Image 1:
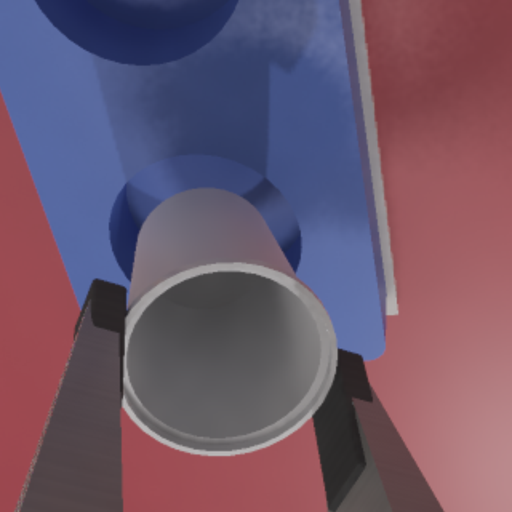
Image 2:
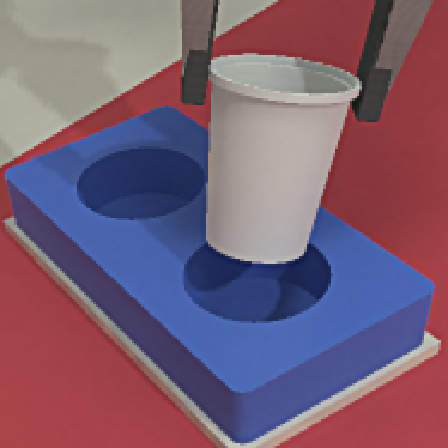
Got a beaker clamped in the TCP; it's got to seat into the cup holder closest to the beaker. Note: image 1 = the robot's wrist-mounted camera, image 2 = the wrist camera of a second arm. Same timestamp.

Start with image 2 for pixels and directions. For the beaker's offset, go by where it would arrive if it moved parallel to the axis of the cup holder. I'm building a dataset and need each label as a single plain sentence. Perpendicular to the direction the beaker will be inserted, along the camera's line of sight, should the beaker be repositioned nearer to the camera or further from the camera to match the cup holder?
It should be repositioned nearer to the camera.

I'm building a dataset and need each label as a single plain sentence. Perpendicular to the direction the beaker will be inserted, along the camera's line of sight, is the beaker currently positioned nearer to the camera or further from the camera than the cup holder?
It is positioned further from the camera.

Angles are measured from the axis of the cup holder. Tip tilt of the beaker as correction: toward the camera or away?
As correction, the tip should be tilted 14° away from the camera.

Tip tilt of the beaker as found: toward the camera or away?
As found, the tip is tilted 14° toward the camera.

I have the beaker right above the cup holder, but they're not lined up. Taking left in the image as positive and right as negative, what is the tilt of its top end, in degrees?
-8°

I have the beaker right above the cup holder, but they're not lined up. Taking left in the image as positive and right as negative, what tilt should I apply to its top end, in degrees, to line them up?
8°

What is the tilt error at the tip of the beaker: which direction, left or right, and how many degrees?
Left, 8°
